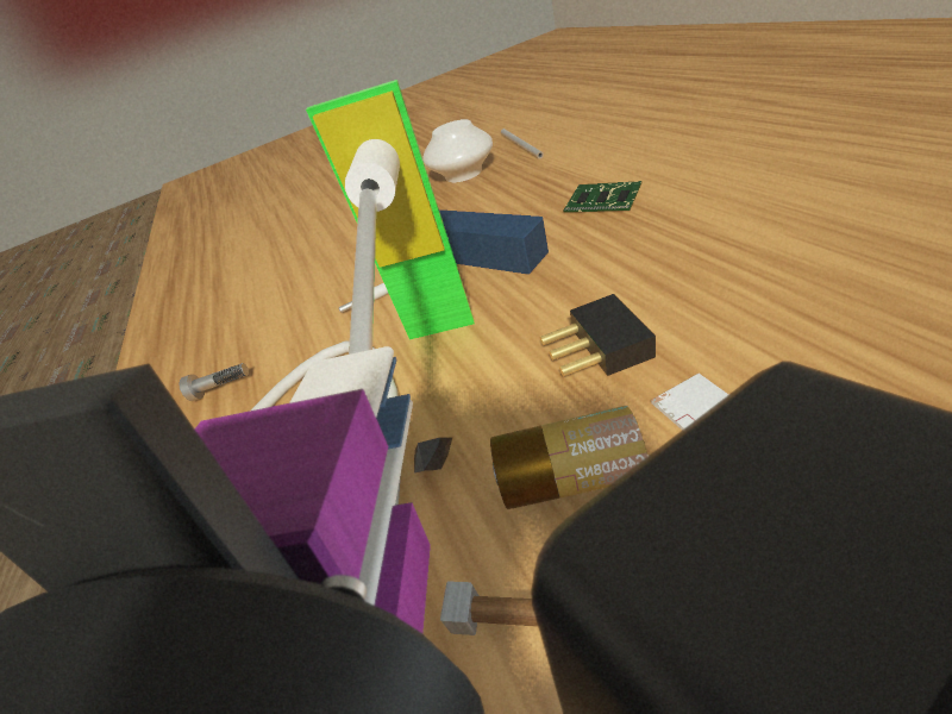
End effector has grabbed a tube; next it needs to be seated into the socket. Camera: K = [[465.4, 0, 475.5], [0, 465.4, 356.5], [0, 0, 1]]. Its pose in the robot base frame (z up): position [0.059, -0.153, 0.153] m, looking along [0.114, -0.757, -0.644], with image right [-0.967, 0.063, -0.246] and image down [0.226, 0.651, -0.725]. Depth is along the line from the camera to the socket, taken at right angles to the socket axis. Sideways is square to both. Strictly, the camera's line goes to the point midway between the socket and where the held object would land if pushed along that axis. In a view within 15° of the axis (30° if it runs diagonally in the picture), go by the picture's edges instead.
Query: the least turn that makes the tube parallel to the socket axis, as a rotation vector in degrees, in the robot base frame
[11, 0, 0]
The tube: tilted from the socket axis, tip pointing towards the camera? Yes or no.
yes
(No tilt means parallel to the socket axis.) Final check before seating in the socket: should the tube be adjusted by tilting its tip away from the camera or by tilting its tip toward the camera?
It should be adjusted by tilting its tip 9° away from the camera.
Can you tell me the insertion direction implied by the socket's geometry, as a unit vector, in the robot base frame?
[0.00, -1.00, 0.00]
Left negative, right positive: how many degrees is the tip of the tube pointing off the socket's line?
-7°
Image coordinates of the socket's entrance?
(370, 188)
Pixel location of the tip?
(368, 196)
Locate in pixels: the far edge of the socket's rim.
(367, 196)
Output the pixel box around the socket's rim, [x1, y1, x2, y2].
[360, 178, 379, 197]
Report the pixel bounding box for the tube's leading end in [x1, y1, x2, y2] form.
[359, 188, 376, 203]
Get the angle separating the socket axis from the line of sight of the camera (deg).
22°
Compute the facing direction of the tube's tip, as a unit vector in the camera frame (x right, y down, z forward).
[-0.12, -0.78, 0.62]
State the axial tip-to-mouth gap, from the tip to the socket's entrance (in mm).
7.1 mm
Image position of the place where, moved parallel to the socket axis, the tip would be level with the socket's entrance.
(370, 189)
